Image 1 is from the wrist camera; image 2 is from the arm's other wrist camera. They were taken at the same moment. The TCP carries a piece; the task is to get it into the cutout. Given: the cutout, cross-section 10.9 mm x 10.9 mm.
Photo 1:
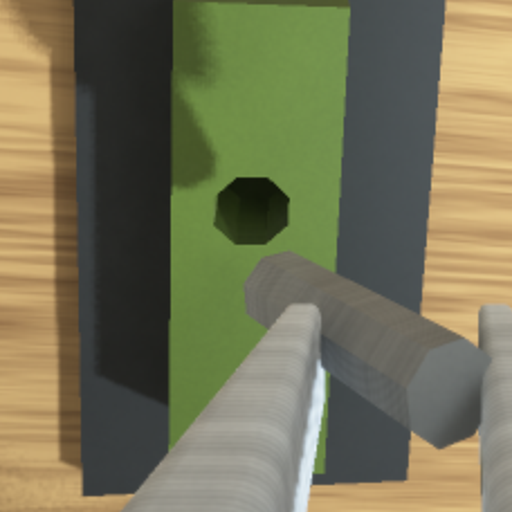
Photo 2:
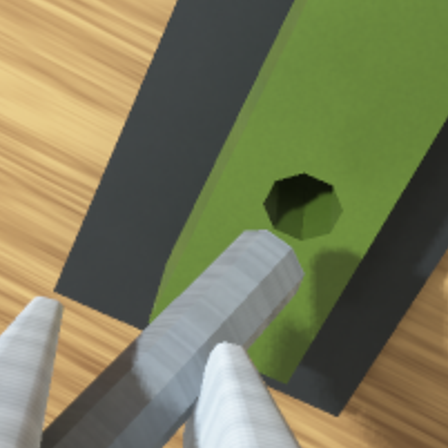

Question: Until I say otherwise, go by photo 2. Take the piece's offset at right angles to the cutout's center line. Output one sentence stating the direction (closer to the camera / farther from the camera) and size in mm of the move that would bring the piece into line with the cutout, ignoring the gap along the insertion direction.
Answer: Move it 3.2 mm farther from the camera.
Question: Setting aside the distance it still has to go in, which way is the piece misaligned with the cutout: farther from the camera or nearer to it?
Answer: Nearer
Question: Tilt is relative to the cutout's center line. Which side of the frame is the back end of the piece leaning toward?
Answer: Left
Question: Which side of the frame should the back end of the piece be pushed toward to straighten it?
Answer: Right
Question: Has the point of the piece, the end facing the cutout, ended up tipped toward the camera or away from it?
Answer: Toward the camera
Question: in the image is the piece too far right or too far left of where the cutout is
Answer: too far left
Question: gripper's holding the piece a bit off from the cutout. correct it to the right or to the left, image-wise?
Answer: to the right
